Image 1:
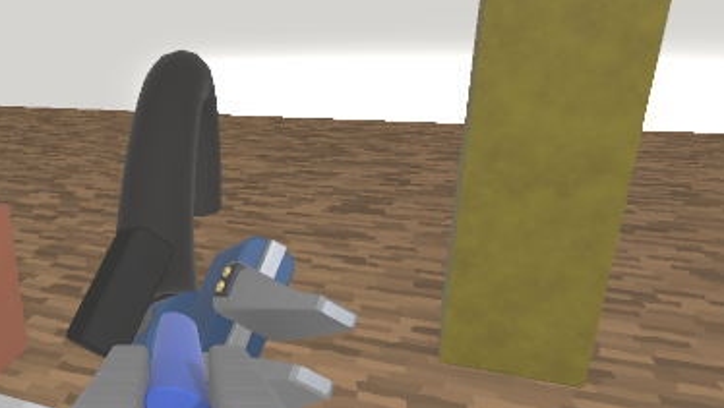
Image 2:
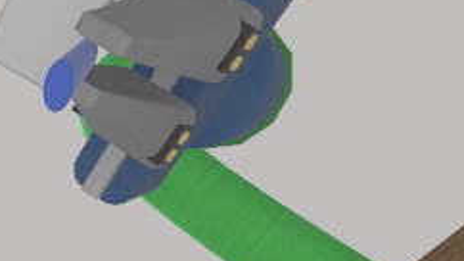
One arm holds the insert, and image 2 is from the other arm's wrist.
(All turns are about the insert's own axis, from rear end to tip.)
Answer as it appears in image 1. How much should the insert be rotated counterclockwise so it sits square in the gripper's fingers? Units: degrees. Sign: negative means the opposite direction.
+20
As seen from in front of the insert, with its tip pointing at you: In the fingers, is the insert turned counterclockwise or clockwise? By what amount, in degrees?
Counterclockwise, 20 degrees
